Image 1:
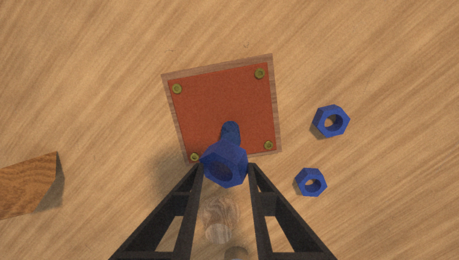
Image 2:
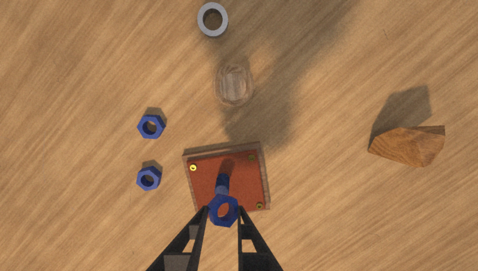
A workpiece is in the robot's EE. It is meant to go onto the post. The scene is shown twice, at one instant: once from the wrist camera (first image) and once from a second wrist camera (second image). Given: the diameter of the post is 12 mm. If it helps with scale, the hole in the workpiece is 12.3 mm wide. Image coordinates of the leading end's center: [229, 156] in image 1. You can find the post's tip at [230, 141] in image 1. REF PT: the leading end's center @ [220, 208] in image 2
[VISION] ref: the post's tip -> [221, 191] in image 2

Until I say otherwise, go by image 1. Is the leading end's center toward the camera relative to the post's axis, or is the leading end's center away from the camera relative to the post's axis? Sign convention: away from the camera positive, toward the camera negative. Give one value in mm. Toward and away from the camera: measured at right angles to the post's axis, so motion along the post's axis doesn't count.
-1
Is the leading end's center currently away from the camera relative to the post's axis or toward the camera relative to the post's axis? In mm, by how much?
1 mm toward
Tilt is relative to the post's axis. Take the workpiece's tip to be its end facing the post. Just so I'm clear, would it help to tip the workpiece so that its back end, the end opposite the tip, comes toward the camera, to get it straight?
Yes
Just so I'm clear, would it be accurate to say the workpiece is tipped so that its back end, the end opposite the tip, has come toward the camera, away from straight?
No
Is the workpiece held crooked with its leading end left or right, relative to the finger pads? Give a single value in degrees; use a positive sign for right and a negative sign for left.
24.3
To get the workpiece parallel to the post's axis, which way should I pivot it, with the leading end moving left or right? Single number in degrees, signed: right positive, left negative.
-24.5
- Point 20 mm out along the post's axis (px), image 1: [230, 157]
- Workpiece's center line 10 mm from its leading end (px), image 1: [220, 171]
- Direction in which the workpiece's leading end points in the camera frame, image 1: [0.42, -0.57, 0.71]
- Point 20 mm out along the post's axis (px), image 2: [219, 205]
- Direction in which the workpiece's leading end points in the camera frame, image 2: [-0.41, 0.03, 0.91]
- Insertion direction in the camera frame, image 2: [0.00, -0.28, 0.96]
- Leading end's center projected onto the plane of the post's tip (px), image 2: [222, 193]
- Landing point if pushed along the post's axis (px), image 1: [229, 140]
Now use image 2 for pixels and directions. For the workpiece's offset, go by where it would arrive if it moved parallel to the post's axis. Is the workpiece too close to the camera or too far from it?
Too far
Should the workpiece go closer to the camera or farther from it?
Closer
